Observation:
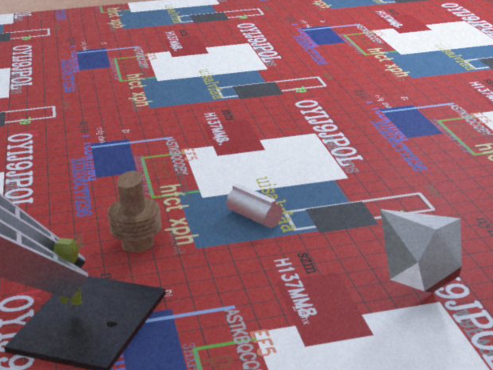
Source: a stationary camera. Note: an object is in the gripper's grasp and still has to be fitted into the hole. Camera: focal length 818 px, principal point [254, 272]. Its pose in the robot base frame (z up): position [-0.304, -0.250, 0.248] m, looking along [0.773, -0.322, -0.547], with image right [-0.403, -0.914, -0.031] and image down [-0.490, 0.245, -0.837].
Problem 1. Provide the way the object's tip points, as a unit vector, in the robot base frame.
[-0.07, 0.08, -0.99]
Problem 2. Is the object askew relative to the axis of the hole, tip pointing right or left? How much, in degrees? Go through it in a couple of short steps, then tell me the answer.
Tip at [72, 309]
30 mm back along its center line: [66, 262]
If it were straight, that would be at [63, 264]
The difference has a component of 3.6 px right
At about 1.86 px/mm, that's 3.6 / 1.86 = 1.9 mm
Its back end leans asin(1.9 / 30) = 4° that way, so its tip points left
So: Left, 4 degrees
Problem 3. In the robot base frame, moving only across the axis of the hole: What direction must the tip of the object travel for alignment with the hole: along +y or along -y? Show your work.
Move right ≈ 20.4 mm, along [-0.15, -0.99, 0.00]
Move farther from the camera ≈ -16.6 mm, along [0.99, -0.15, 0.00]
y: 20.4 × -0.99 + -16.6 × -0.15 = -17.7 mm
So: -y
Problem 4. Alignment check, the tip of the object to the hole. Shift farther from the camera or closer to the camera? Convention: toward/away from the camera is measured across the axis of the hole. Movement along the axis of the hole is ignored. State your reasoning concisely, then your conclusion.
Tip at [72, 309], hole at [111, 323]
Gap along the axis ≈ 2.9 mm
Pushed straight in, it lands at [72, 313]
Its miss has a component of 16.9 px farther from the camera
Scale that way ≈ 1.02 px/mm
Offset = 16.9 / 1.02 = 16.6 mm
So: Closer
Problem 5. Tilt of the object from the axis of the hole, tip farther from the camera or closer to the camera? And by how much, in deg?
Closer, 5 degrees
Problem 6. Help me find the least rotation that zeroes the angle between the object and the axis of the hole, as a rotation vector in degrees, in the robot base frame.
[-4, -4, 0]
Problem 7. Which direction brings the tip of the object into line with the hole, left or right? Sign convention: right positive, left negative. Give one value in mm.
20.4
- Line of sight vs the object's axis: 60 degrees
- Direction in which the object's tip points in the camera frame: [-0.01, 0.89, 0.46]
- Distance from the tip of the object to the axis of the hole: 26.3 mm
